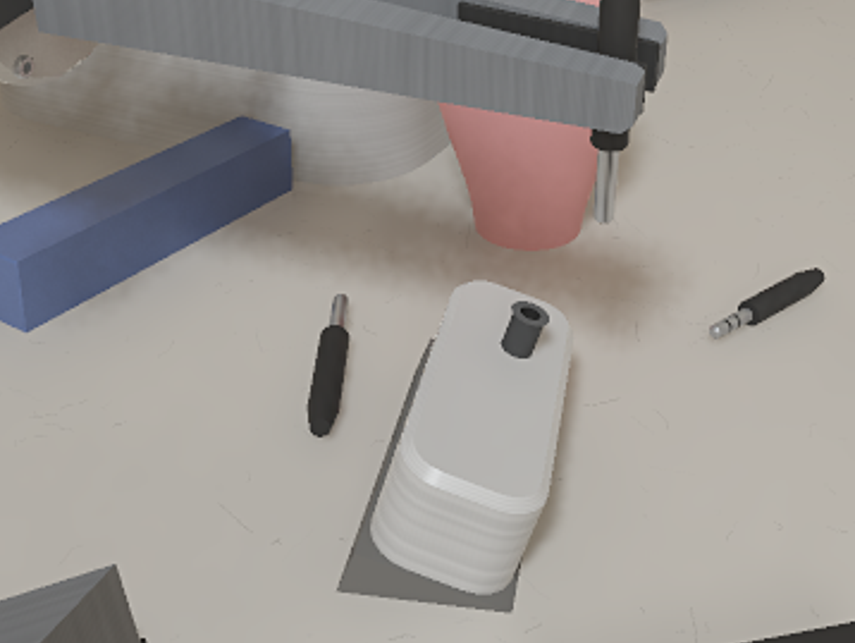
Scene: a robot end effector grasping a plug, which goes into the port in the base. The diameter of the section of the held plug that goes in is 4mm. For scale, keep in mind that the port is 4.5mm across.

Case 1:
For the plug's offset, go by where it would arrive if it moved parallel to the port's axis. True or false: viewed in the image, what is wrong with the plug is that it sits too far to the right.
True

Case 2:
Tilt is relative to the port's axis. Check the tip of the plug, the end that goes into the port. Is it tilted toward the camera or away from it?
Away from it

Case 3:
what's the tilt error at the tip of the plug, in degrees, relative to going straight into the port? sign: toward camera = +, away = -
-12°

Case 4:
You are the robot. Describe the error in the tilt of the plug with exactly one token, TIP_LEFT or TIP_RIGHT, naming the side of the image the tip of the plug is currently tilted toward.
TIP_RIGHT

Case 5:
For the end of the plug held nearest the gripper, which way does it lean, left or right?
left

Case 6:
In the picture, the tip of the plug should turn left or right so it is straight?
left

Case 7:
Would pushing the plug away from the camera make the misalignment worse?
No

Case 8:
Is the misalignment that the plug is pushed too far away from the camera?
No
